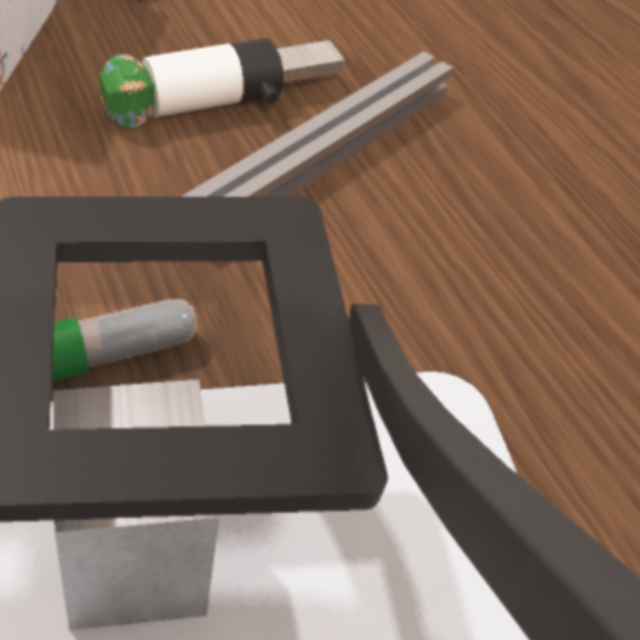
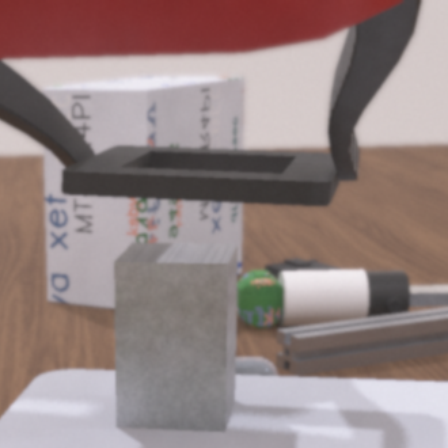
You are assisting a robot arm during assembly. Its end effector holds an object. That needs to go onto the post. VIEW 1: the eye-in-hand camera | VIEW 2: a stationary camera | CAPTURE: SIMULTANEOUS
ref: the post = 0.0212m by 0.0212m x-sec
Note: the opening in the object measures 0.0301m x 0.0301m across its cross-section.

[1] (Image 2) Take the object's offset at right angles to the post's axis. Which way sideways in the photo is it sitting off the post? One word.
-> right
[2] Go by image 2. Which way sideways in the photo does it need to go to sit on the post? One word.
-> left
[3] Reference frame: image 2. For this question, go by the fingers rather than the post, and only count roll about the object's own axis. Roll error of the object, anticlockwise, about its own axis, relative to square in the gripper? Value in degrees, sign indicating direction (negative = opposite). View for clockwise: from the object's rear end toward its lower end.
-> 4
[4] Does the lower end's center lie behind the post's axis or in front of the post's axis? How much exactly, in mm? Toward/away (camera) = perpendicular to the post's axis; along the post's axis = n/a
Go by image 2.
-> Behind, 7.5 mm
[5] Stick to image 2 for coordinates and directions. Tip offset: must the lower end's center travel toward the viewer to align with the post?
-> Yes
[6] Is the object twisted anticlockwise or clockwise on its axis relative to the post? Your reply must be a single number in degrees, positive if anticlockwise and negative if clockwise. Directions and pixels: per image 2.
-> -3
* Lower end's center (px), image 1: (166, 345)
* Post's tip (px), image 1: (131, 450)
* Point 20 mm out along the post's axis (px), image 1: (130, 364)
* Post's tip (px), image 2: (177, 252)
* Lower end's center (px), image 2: (210, 183)
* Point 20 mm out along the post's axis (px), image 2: (178, 147)
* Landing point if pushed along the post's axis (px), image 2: (210, 245)
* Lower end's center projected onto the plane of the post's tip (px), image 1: (164, 396)
